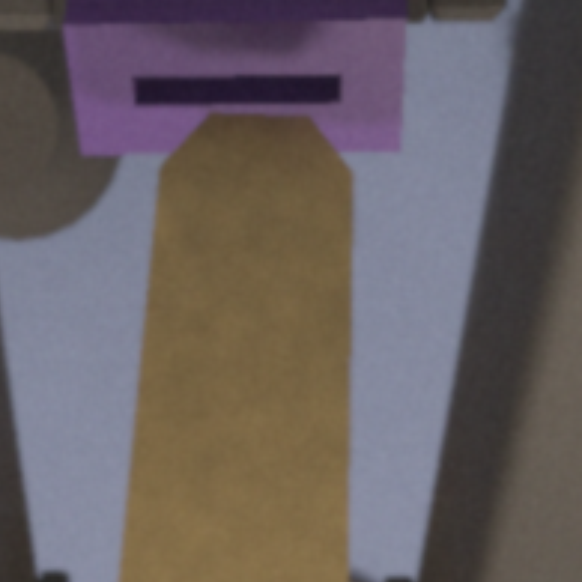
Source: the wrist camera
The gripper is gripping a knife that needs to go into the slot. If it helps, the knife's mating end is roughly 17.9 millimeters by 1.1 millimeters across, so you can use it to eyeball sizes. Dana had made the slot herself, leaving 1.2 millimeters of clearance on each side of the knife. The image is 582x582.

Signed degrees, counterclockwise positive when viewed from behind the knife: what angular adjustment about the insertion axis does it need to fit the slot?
+3

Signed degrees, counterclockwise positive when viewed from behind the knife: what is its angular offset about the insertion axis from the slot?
-3

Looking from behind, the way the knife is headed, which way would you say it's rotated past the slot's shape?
Clockwise.

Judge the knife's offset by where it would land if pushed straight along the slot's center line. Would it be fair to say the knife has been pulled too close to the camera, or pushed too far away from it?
pulled

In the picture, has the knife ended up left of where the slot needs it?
No
